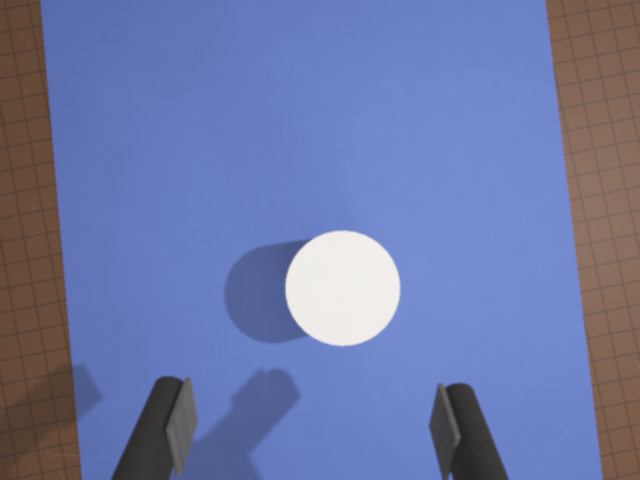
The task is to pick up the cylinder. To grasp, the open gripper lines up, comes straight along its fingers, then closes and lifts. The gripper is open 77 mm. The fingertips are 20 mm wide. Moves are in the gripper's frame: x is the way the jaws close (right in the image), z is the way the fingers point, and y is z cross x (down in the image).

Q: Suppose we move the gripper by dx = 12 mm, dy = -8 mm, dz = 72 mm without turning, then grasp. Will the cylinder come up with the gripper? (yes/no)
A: yes

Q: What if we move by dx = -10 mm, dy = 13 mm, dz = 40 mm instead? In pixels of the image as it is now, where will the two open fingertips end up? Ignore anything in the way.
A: (201, 344) and (383, 349)
